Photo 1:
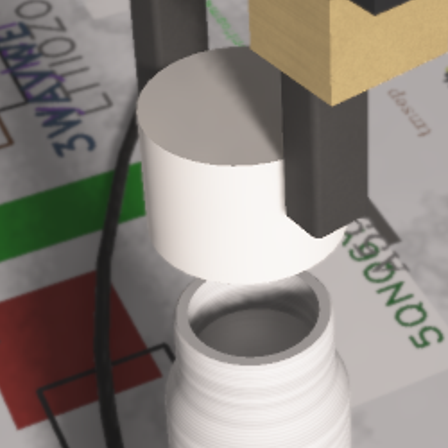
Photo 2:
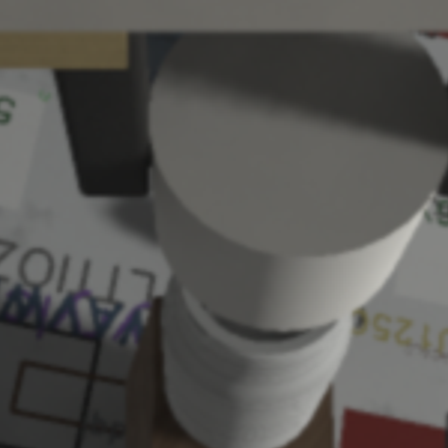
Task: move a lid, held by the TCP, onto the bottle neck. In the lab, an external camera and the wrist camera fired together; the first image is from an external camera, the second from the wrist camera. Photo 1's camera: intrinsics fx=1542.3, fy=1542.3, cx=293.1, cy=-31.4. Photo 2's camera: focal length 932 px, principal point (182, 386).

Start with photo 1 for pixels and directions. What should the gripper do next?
It's lined up and straight, so guide it straight on.
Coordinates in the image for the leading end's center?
(247, 218)
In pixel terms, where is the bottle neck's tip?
(253, 309)
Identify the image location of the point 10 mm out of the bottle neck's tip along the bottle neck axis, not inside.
(251, 267)
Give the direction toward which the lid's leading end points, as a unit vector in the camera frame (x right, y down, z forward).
[0.03, 0.87, 0.50]
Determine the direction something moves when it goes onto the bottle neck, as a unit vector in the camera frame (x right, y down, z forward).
[0.03, 0.87, 0.50]
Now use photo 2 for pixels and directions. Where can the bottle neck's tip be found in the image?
(266, 272)
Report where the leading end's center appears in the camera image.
(279, 213)
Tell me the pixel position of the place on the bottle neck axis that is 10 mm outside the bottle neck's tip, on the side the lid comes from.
(272, 246)
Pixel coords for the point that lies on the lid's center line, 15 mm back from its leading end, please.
(291, 158)
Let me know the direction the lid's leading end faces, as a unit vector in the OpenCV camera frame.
[0.00, 0.28, 0.96]
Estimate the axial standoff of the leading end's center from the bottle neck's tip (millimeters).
21
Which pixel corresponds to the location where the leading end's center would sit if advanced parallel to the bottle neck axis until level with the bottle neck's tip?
(266, 273)
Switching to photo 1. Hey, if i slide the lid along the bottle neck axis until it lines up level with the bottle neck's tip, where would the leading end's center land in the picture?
(252, 310)
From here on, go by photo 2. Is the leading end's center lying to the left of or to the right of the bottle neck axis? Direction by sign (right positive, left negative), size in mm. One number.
0
